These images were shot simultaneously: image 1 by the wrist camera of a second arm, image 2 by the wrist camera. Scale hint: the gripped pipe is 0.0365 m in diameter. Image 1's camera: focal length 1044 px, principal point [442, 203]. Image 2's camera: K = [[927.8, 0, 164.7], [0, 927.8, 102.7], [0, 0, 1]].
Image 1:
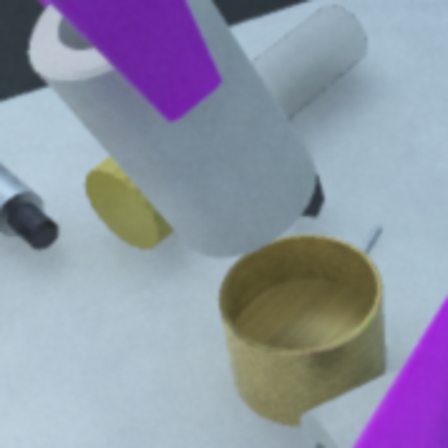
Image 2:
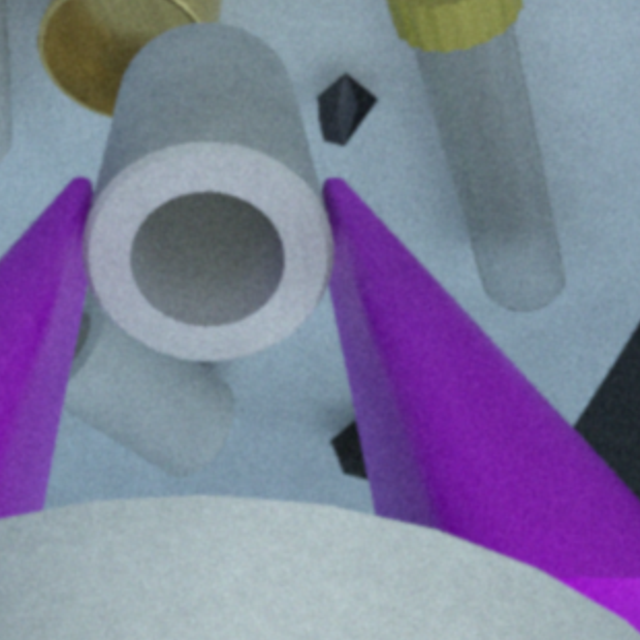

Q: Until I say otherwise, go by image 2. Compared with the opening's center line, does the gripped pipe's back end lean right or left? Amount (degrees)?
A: Right, 1.6 degrees

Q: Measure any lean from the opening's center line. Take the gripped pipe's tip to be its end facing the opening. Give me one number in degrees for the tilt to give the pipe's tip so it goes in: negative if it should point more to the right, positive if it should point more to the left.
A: -1.6°

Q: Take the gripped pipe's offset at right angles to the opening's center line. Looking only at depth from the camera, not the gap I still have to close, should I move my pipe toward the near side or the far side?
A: Toward the far side.

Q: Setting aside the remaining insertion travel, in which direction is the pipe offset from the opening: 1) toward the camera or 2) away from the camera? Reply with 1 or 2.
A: 1

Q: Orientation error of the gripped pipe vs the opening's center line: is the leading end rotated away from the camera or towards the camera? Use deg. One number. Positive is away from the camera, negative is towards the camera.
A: +20.5

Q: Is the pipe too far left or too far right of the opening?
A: right

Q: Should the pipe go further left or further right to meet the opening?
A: left
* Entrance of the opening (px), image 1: [301, 290]
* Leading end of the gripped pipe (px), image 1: [246, 195]
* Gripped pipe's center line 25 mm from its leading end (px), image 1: [195, 127]
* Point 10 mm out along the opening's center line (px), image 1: [297, 261]
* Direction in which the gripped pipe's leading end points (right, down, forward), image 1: [0.32, 0.60, 0.73]
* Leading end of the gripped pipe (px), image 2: [206, 108]
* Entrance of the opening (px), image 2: [124, 55]
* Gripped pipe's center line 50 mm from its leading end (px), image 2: [207, 225]
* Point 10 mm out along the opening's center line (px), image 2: [116, 84]
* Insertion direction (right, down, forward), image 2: [0.13, -0.65, 0.75]
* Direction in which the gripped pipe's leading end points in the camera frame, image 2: [0.04, -0.36, 0.93]
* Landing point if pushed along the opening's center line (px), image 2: [214, 57]
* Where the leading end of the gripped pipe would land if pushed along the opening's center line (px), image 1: [254, 245]

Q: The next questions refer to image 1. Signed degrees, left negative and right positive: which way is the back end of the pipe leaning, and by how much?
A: -20.3°

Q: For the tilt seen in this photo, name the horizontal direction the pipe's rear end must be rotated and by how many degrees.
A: Right, 20.3°
